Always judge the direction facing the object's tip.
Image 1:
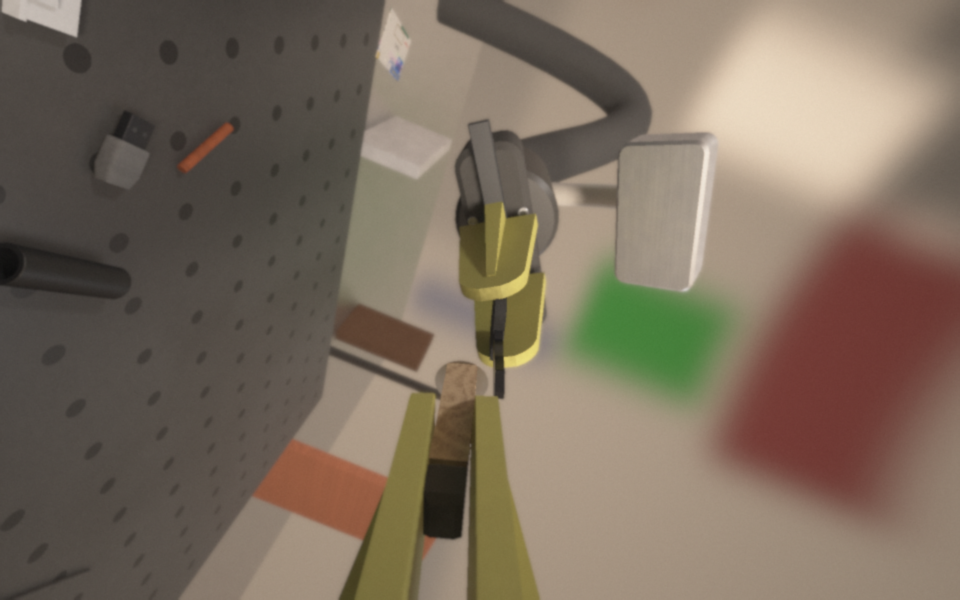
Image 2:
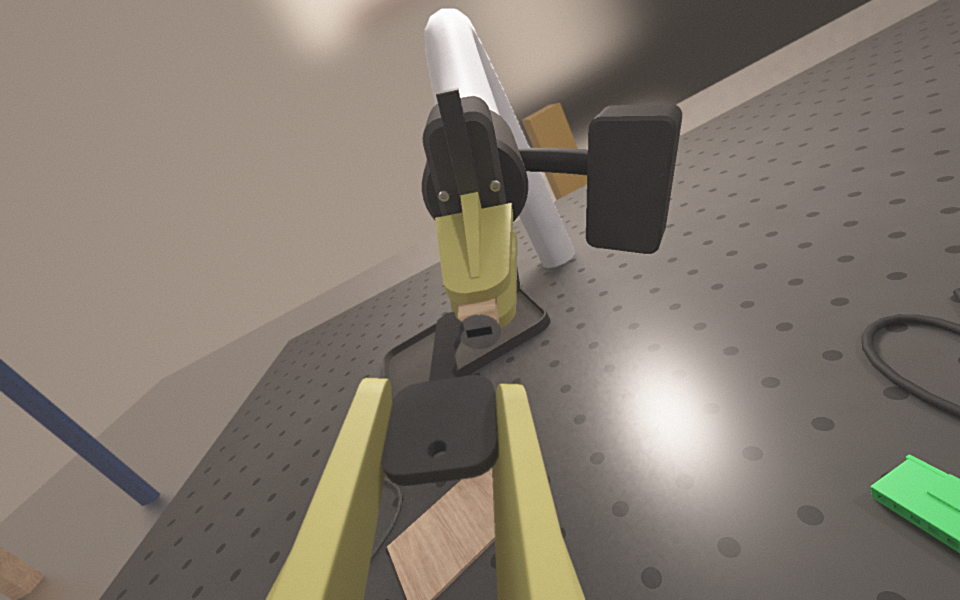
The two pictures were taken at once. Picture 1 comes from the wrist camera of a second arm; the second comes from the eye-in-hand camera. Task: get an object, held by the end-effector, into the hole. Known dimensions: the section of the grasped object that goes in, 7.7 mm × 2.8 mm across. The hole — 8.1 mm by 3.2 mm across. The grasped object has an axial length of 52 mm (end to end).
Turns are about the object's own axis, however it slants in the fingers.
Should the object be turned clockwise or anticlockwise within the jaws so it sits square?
Anticlockwise
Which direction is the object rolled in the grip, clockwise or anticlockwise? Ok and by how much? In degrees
Clockwise, 16 degrees
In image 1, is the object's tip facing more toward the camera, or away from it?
Toward
